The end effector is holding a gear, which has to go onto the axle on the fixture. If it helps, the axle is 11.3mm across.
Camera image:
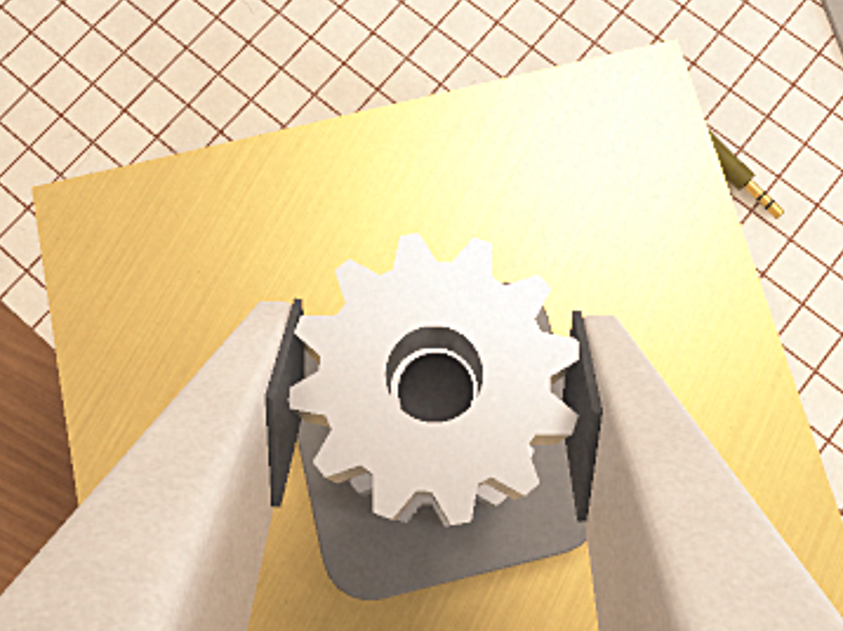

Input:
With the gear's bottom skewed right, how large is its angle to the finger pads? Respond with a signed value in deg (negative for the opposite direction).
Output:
0
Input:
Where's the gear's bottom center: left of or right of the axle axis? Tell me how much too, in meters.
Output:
left, 0.0003 m
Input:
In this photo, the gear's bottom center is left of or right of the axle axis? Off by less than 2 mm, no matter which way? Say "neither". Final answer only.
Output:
neither
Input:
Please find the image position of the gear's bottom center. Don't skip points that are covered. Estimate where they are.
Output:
(433, 391)
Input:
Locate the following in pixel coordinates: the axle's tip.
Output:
(435, 389)
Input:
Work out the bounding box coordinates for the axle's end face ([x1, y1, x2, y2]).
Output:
[397, 352, 473, 427]
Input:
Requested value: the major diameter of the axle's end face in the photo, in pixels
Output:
76 px
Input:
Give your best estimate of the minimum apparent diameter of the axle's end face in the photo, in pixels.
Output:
75 px
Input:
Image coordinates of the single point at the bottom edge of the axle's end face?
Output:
(436, 427)
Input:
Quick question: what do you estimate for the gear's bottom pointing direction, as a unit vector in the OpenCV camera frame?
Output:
[0.02, 0.25, 0.97]
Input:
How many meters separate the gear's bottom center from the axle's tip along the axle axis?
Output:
Hard to tell from nearly end-on: about 0.0000 to 0.0050 m. A look from the side would settle it.
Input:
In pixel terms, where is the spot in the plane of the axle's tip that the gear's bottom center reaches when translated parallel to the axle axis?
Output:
(433, 391)
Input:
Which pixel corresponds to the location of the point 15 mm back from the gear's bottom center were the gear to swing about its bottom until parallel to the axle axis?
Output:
(434, 375)
